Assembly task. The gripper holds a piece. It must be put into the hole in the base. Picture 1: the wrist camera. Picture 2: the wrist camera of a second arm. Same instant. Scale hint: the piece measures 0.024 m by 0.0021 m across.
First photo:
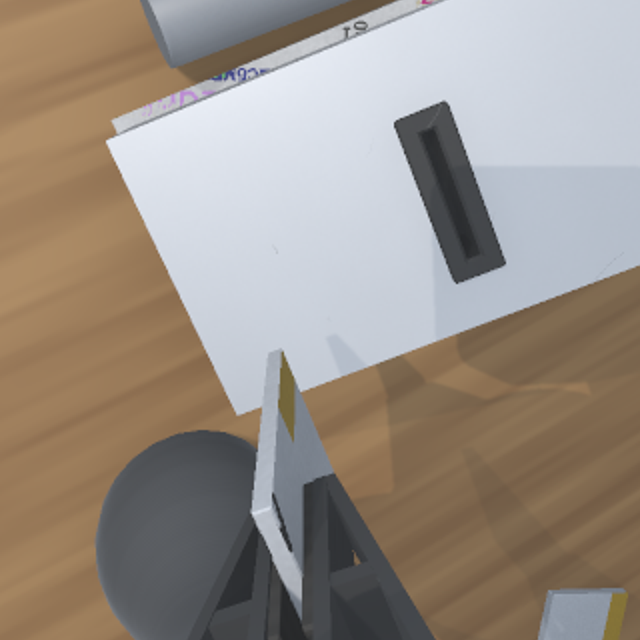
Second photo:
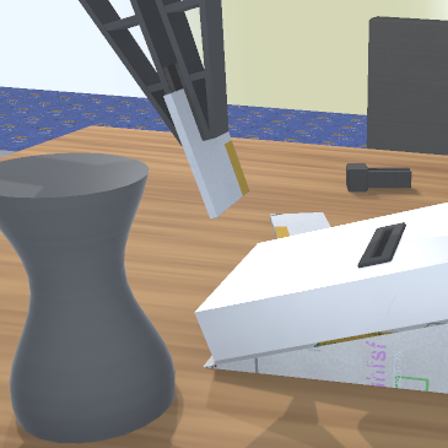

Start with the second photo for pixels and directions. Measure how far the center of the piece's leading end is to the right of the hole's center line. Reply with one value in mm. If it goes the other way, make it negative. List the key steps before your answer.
Leading end at [231, 204], hole at [382, 241]
Gap along the axis ≈ 24.3 mm
Pushed straight in, it lands at [260, 284]
Its miss has a component of 129.2 px left
Scale that way ≈ 3.44 px/mm
Offset = 129.2 / 3.44 = 37.6 mm
So: -37.6

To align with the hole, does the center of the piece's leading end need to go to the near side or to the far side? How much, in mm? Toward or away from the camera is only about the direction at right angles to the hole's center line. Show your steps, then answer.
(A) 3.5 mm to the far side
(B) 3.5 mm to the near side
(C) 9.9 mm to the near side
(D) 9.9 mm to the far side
The second photo: leading end at [231, 204], hole at [382, 241]
The first photo: leading end at [304, 420], hole at [451, 196]
Let g be the gap along the axis, d the offset away from the second photo's camera, and s the offset to the right in the second photo
s ≈ -37.5 mm
In the second photo it looks 21.2 mm out along the axis: 0.96 g + 0.29 d + 0.03 s = 21.2
In the first photo it looks 10.6 mm out along the axis: 0.33 g - 0.94 d + 0.02 s = 10.6
Solving: g = 24.3 mm, d = -3.5 mm
So: A

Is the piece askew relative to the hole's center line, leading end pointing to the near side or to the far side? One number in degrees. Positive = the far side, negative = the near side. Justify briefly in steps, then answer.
If it were straight, the piece would be seen about 79° from end-on
It's seen about 79° from end-on
Its rear end leans 79 - 79 = 0°
So: 0

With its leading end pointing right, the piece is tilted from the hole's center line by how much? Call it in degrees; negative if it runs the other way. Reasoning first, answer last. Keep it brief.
Leading end at [231, 204]
10 mm back along its center line: [218, 169]
If it were straight, that would be at [218, 169]
The difference has a component of 0.0 px right
At about 3.77 px/mm, that's 0.0 / 3.77 = 0.0 mm
Its rear end leans asin(0.0 / 10) = 0° that way
So: 0
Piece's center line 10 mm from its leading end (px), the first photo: [305, 464]
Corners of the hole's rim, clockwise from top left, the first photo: [421, 134], [434, 128], [481, 255], [468, 260]
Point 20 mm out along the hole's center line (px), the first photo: [483, 230]
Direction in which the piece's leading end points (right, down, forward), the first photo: [-0.01, -0.21, 0.98]
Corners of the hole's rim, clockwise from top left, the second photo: [385, 229], [392, 227], [379, 255], [371, 257]
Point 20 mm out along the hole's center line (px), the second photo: [363, 177]
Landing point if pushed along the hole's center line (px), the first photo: [304, 343]
